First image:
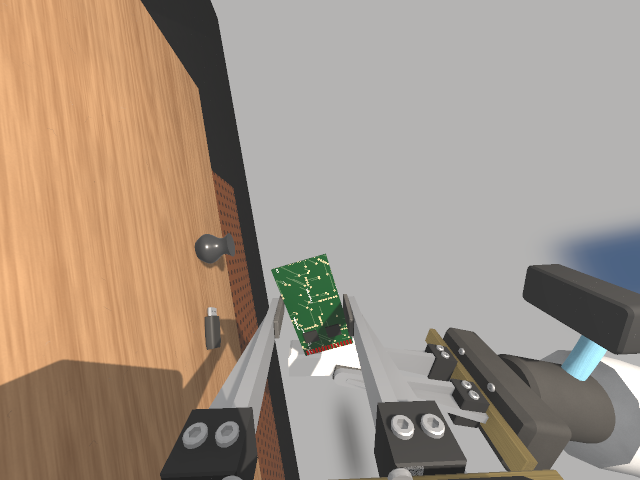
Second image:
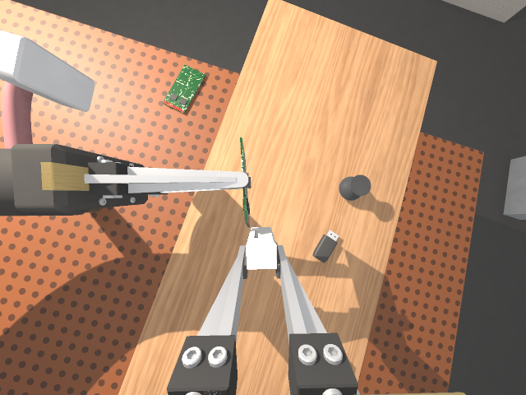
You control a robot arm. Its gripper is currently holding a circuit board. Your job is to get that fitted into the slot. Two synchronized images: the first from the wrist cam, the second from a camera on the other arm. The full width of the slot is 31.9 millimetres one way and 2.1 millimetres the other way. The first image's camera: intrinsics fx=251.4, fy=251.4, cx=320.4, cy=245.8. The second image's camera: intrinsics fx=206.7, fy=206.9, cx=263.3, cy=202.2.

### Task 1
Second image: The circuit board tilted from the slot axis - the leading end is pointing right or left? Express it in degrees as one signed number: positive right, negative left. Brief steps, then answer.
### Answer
Leading end at (247, 225)
50 mm back along its center line: (243, 162)
If it were straight, that would be at (246, 156)
The difference has a component of 3.5 px left
At about 1.31 px/mm, that's 3.5 / 1.31 = 2.7 mm
Its rear end leans asin(2.7 / 50) = 3° that way, so its leading end points right
Answer: +3
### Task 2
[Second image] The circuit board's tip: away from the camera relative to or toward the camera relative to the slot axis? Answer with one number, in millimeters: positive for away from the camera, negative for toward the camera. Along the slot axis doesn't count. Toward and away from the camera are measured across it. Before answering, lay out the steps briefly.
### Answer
The second image: leading end at (247, 225), slot at (256, 233)
The first image: leading end at (329, 349), slot at (333, 349)
Let g be the gap along the axis, d the offset away from the second image's camera, and s the offset to the right in the second image
s ≈ -6.6 mm
In the second image it looks 6.2 mm out along the axis: 0.98 g + 0.19 d = 6.2
In the first image it looks -2.4 mm across the axis (right is positive): -0.99 d - 0.12 s = -2.4
Solving: g = 5.7 mm, d = 3.2 mm
Answer: +3.2
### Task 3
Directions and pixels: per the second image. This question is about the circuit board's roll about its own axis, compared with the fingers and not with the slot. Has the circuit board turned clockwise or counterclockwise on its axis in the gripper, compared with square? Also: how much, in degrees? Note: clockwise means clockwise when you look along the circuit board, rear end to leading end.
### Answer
Counterclockwise, 1°
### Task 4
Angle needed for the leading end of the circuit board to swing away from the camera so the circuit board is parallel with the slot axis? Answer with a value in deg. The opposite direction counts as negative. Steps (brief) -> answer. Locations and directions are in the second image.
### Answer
If it were straight, the circuit board would be seen about 81° from end-on
It's seen about 97° from end-on
Its rear end leans 97 - 81 = 16° away from the camera, so its leading end points toward the camera
Answer: +16
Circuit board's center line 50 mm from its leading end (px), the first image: (305, 282)
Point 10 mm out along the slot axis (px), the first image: (333, 336)
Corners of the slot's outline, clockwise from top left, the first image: (309, 348), (356, 347), (357, 349), (309, 350)
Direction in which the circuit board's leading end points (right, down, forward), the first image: [0.28, 0.90, 0.34]
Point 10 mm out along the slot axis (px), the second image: (256, 219)
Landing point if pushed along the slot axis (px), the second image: (247, 232)
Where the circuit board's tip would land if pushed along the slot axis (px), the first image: (329, 356)
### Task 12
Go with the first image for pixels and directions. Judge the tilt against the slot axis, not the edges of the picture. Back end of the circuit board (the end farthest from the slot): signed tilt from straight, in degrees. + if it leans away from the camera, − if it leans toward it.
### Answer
-5°
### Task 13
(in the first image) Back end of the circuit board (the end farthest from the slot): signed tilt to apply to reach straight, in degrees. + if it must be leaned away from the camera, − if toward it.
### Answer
5°
